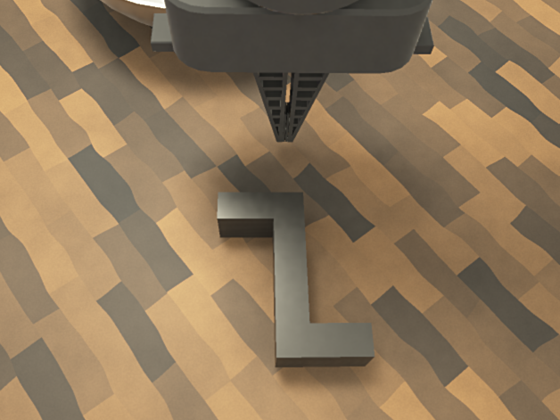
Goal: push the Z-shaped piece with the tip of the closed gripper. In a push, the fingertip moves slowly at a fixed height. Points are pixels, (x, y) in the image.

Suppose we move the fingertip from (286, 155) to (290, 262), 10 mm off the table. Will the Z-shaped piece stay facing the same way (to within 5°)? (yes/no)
yes
